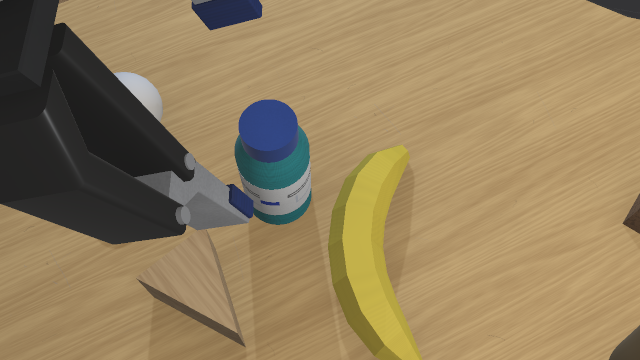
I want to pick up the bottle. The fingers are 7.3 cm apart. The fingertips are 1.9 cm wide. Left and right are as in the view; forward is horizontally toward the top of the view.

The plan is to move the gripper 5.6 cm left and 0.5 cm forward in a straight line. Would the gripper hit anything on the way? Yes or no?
No
